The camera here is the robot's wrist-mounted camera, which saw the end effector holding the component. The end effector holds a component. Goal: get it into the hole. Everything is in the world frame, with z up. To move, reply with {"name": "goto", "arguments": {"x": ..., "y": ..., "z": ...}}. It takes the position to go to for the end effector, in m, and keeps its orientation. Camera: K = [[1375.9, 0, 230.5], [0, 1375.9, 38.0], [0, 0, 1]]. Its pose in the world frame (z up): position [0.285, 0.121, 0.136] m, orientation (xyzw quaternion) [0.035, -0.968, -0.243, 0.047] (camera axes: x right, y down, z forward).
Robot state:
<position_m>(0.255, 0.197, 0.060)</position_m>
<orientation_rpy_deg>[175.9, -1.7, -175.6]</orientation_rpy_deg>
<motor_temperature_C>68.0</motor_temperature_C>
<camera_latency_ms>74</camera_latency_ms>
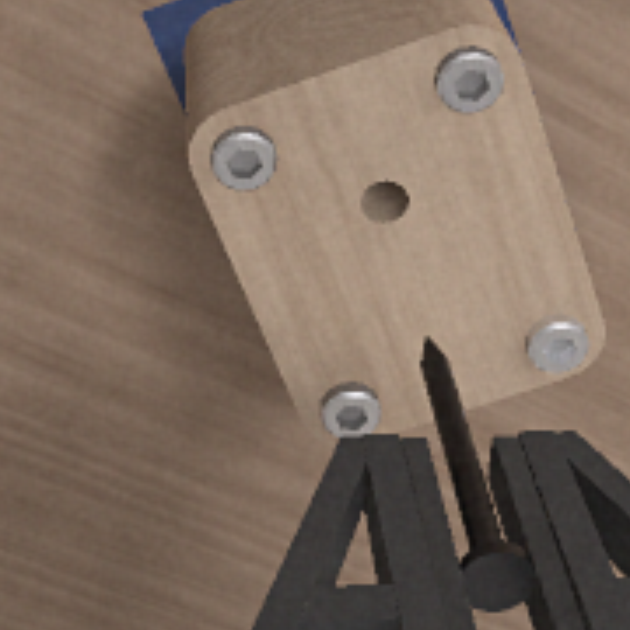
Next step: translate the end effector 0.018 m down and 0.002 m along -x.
{"name": "goto", "arguments": {"x": 0.253, "y": 0.197, "z": 0.042}}
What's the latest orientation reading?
[175.9, -1.7, -175.6]
